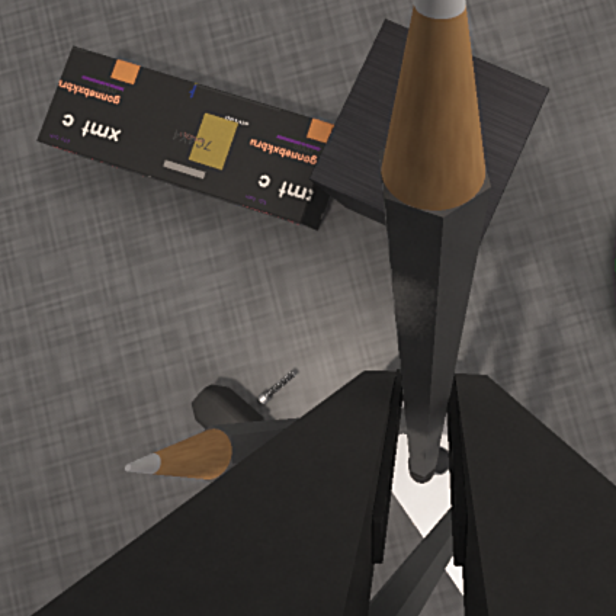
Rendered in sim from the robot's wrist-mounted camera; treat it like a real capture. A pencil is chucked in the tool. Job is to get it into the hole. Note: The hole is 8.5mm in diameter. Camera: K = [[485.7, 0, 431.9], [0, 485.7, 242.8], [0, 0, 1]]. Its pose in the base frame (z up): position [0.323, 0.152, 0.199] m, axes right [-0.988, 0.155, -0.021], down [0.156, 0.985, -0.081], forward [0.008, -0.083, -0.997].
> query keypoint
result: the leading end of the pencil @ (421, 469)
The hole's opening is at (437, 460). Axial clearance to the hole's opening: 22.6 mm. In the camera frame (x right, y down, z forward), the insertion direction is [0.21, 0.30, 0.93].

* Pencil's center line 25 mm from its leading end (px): (422, 454)
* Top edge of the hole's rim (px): (437, 446)
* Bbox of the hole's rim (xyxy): [425, 446, 449, 473]
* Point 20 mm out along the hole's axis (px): (423, 468)
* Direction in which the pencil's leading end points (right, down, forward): [-0.02, 0.54, 0.84]
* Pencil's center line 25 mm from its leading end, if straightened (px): (398, 483)

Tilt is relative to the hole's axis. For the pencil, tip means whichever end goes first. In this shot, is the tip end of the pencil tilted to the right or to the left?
It's tilted to the left.

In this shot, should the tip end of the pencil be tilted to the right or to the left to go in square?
It should be tilted to the right.

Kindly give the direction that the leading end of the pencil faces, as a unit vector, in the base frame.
[0.11, 0.46, -0.88]

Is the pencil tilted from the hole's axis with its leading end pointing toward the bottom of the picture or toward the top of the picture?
Down

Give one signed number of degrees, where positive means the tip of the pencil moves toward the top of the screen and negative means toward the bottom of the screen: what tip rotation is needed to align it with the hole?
15

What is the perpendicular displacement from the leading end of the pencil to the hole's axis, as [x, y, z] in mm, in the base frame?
[0.0, 0.0, 0.0]
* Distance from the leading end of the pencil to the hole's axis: 0.0 mm
